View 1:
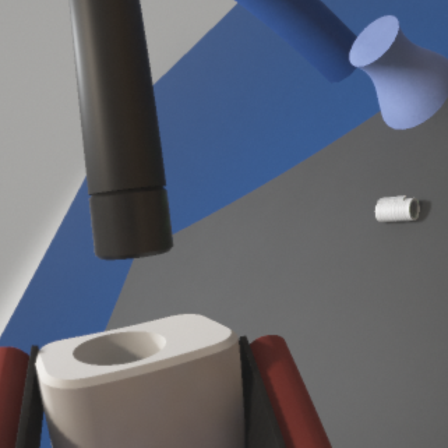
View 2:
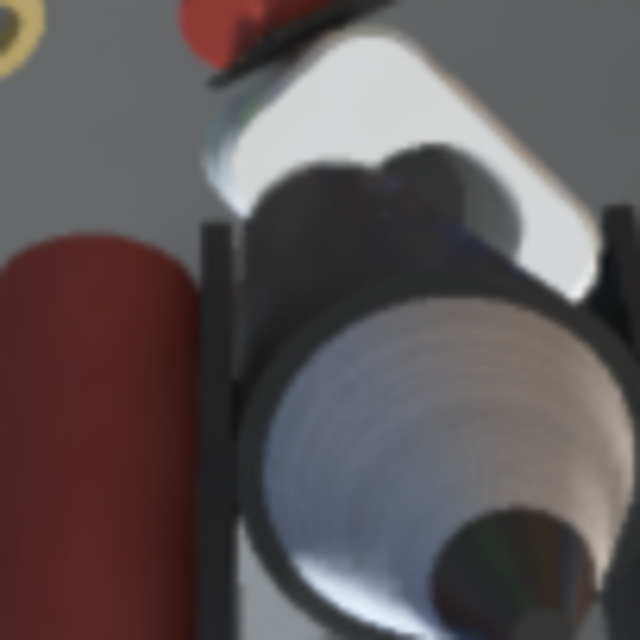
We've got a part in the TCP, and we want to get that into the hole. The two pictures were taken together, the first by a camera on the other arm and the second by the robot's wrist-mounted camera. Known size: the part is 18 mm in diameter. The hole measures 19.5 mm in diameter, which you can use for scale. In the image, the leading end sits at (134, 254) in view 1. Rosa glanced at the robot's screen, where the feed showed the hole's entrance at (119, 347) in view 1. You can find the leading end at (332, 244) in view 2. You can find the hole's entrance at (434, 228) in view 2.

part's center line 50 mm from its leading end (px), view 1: (110, 46)
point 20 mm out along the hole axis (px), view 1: (105, 256)
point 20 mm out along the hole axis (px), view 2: (466, 242)
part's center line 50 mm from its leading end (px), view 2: (359, 296)
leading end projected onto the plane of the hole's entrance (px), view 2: (314, 231)
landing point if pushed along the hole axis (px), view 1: (144, 326)
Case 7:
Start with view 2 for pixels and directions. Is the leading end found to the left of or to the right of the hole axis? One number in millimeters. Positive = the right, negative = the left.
-12.9
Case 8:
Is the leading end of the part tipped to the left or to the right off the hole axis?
right
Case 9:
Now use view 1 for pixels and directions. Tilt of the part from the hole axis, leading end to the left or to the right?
left
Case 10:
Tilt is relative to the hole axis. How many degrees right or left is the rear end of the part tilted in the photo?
2° right.
